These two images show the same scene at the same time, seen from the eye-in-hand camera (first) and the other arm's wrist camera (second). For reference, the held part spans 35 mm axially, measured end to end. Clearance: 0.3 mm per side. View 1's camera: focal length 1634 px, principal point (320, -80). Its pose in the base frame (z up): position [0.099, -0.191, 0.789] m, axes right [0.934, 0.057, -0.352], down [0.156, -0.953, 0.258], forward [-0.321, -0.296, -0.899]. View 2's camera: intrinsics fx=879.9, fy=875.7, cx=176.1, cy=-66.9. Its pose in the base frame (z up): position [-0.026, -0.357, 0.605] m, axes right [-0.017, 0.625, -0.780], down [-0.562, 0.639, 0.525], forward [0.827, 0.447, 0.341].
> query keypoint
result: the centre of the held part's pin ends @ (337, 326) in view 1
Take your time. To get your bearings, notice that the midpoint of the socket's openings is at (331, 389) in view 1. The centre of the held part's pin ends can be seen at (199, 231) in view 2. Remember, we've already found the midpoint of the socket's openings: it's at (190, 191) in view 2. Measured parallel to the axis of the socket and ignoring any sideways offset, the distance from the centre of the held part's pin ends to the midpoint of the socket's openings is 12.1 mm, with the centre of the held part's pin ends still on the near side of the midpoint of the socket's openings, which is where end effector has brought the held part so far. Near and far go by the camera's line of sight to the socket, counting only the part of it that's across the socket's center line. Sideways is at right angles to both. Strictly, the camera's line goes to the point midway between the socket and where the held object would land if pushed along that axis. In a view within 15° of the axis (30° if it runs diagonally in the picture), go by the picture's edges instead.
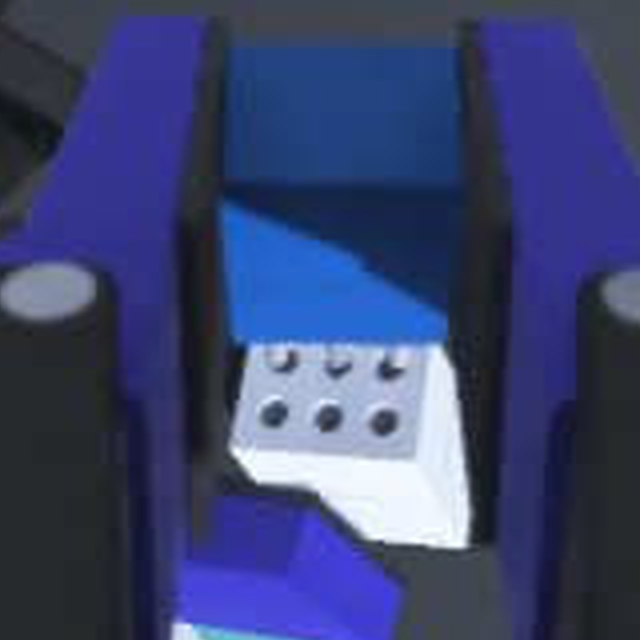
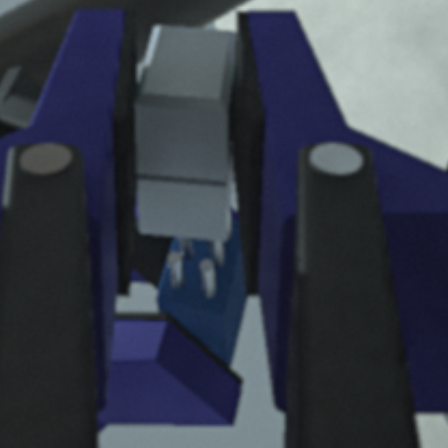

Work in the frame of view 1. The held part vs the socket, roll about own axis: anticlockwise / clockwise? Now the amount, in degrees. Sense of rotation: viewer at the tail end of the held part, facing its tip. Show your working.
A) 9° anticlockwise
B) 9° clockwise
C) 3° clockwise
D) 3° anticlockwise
Across its tip, its midline runs from (268, 326) to (406, 327)
Matched to the socket, that would run from (269, 315) to (405, 337)
So it's rolled about 9° anticlockwise
Answer: A
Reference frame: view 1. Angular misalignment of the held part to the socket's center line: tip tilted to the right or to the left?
Left
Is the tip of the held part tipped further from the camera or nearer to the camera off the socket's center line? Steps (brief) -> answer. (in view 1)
Tip at (337, 326)
30 mm back along its center line: (342, 148)
If it were straight, that would be at (231, 146)
The difference has a component of 52.5 px nearer to the camera
At about 11.83 px/mm, that's 52.5 / 11.83 = 4.4 mm
Its tail end leans asin(4.4 / 30) = 8° that way, so its tip points further from the camera
Answer: Further
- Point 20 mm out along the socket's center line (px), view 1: (269, 291)
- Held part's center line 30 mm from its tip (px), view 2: (209, 312)
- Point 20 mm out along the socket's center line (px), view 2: (192, 284)
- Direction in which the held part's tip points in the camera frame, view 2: [-0.08, -0.72, -0.69]
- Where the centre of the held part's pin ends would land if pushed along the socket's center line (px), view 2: (198, 174)
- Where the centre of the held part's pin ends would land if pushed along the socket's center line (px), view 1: (370, 384)
